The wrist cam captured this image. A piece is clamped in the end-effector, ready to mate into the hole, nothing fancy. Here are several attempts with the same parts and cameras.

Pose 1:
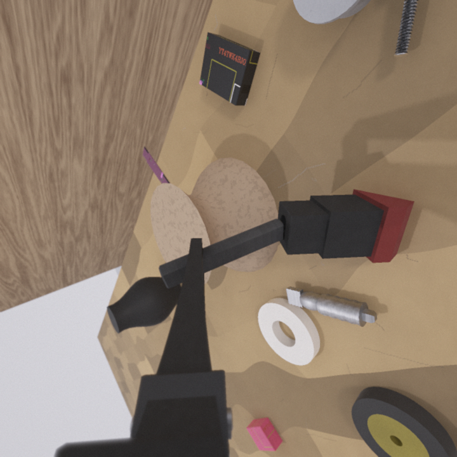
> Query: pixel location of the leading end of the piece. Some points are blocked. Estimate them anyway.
(280, 228)

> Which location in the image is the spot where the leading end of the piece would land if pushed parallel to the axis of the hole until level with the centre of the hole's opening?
(283, 228)

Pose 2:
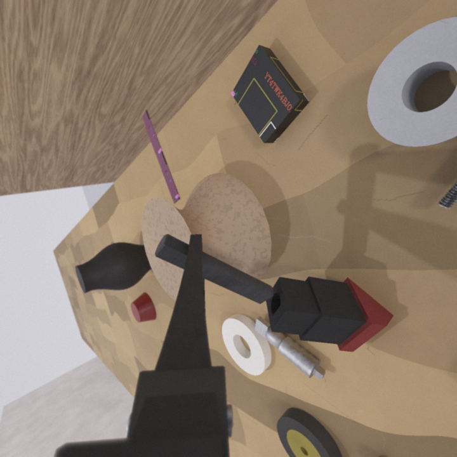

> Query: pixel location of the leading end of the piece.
(266, 295)

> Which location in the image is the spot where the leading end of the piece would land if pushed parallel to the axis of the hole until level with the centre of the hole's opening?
(278, 297)
